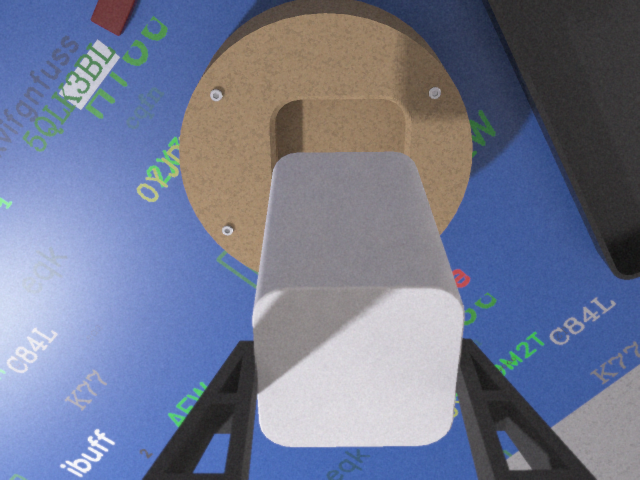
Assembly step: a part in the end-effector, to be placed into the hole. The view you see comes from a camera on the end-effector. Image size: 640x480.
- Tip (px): (344, 217)
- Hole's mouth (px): (340, 163)
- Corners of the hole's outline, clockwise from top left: (273, 101), (407, 100), (401, 219), (278, 220)
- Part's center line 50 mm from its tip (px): (351, 302)
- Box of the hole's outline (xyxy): [273, 100, 407, 220]
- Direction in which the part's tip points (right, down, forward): [-0.01, -0.48, 0.88]
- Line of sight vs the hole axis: 22.5°
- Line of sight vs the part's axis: 26.9°
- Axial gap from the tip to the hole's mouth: 44.4 mm
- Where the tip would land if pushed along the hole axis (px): (340, 166)
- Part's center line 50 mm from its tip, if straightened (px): (351, 302)

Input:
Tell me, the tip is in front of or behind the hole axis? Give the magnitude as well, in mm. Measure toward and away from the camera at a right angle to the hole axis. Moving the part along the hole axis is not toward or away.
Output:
Behind, 1.2 mm

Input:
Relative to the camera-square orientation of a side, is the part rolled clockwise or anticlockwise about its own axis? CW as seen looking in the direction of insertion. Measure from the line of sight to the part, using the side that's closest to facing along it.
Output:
Clockwise
